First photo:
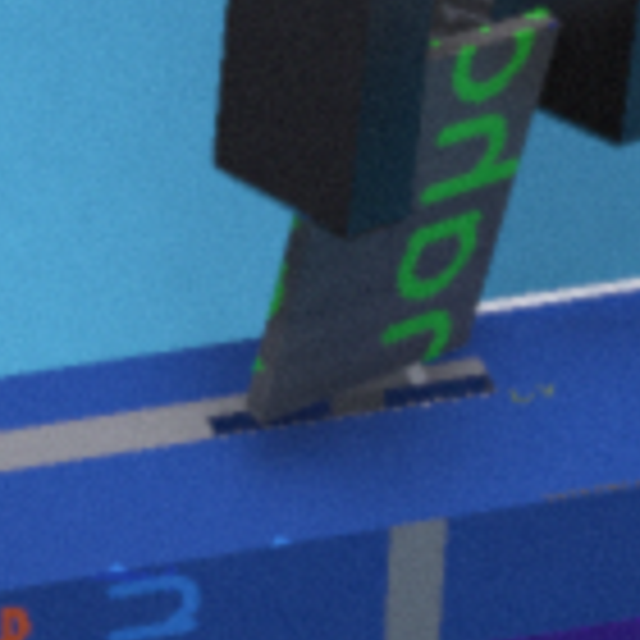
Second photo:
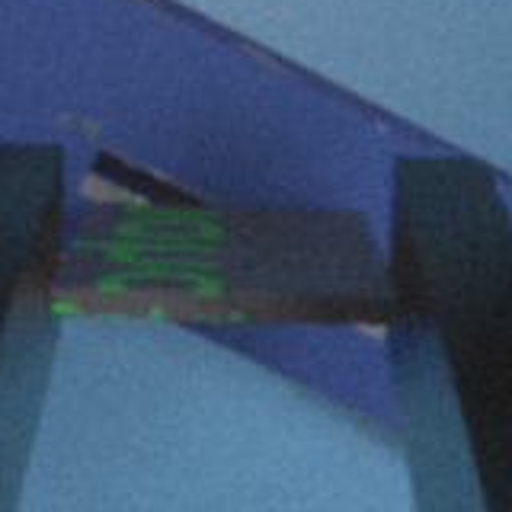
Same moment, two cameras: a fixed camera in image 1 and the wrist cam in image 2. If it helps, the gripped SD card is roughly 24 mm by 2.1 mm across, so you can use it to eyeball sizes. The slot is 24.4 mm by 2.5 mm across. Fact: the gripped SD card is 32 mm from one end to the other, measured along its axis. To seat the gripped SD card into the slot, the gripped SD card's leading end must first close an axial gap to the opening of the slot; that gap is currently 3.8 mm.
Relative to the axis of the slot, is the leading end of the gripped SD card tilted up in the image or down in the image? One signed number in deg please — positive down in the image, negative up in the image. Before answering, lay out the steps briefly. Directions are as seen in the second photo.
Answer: Leading end at [226, 216]
30 mm back along its center line: [224, 299]
If it were straight, that would be at [304, 330]
The difference has a component of 33.6 px up in the image
At about 14.02 px/mm, that's 33.6 / 14.02 = 2.4 mm
Its rear end leans asin(2.4 / 30) = 5° that way, so its leading end points down in the image
Final answer: 5

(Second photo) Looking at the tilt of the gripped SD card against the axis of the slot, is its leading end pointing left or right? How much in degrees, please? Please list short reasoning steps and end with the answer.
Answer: Leading end at [226, 216]
30 mm back along its center line: [224, 299]
If it were straight, that would be at [304, 330]
The difference has a component of 79.0 px left
At about 13.95 px/mm, that's 79.0 / 13.95 = 5.7 mm
Its rear end leans asin(5.7 / 30) = 11° that way, so its leading end points right
Final answer: Right, 11°

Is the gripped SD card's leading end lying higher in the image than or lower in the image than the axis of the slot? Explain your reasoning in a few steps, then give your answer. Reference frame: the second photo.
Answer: Leading end at [226, 216], slot at [212, 217]
Gap along the axis ≈ 3.8 mm
Pushed straight in, it lands at [219, 205]
Its miss has a component of 11.7 px up in the image
Scale that way ≈ 10.92 px/mm
Offset = 11.7 / 10.92 = 1.1 mm
Final answer: Higher

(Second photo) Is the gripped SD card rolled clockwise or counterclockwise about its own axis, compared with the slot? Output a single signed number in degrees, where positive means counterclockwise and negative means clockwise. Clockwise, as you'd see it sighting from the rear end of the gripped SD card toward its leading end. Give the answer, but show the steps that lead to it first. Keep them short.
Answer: Across its leading end, its midline runs from [90, 212] to [362, 221]
Matched to the slot, that would run from [107, 152] to [346, 281]
So it's rolled about 26° counterclockwise
Final answer: 26

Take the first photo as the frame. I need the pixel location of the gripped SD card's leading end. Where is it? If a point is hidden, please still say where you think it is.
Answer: [357, 377]

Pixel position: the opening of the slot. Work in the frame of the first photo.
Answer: [352, 404]

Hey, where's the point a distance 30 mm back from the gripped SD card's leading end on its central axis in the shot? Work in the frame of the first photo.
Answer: [442, 66]

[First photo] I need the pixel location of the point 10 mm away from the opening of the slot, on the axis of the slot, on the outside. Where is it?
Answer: [356, 308]

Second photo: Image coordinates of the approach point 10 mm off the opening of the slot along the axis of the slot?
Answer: [232, 249]

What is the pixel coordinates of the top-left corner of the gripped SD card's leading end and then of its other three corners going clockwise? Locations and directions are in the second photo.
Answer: [91, 200], [362, 209], [362, 233], [90, 224]

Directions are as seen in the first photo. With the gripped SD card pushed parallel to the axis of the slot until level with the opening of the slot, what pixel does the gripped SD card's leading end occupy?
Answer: [356, 414]

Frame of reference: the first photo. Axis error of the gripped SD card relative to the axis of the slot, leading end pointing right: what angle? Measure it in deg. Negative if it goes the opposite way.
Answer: -11

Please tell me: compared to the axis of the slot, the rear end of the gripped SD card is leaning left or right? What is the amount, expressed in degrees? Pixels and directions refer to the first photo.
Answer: Right, 11°
